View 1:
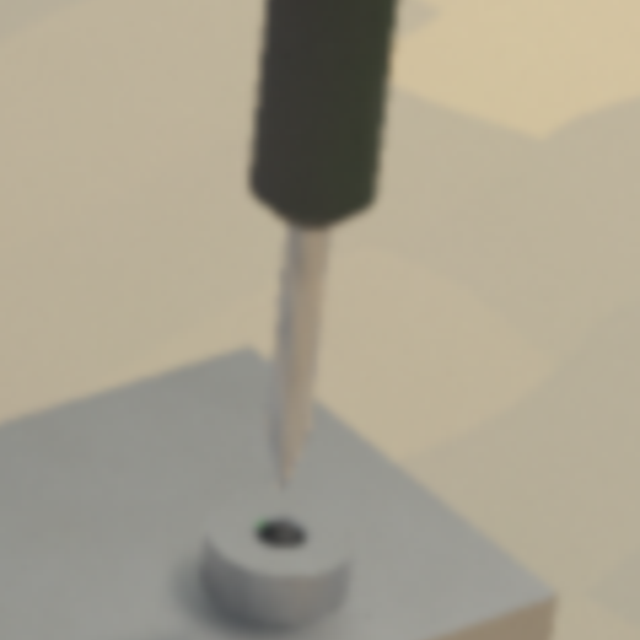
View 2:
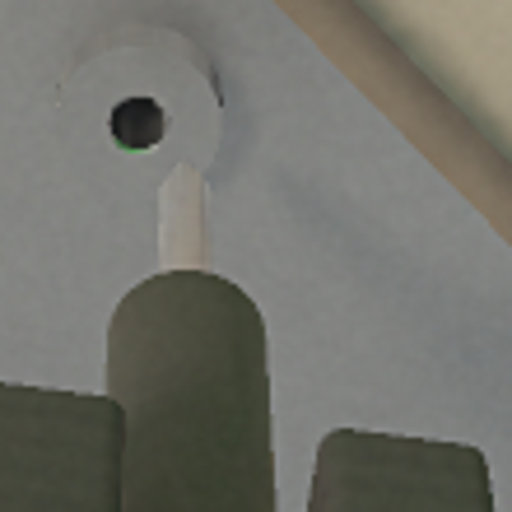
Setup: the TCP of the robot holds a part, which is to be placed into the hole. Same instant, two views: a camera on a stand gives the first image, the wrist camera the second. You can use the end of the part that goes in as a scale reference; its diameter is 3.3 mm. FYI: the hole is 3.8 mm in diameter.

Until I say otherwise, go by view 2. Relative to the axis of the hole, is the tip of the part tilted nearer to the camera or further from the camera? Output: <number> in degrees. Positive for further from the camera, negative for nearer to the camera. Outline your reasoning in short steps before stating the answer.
If it were straight, the part would be seen about 23° from end-on
It's seen about 24° from end-on
Its rear end leans 24 - 23 = 1° further from the camera, so its tip points nearer to the camera
Answer: -1

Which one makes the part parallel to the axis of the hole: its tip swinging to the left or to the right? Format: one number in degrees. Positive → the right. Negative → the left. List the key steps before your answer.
Tip at (184, 163)
30 mm back along its center line: (186, 378)
If it were straight, that would be at (178, 370)
The difference has a component of 8.6 px to the right
At about 17.79 px/mm, that's 8.6 / 17.79 = 0.5 mm
Its rear end leans asin(0.5 / 30) = 1° that way, so its tip points to the left
Answer: 1
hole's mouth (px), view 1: (280, 532)
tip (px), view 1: (281, 486)
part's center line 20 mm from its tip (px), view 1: (305, 253)
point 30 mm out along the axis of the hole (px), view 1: (324, 183)
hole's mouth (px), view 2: (138, 124)
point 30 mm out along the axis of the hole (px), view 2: (125, 319)
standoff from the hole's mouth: 6.1 mm
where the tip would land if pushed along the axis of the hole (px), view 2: (185, 127)
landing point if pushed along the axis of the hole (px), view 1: (273, 556)
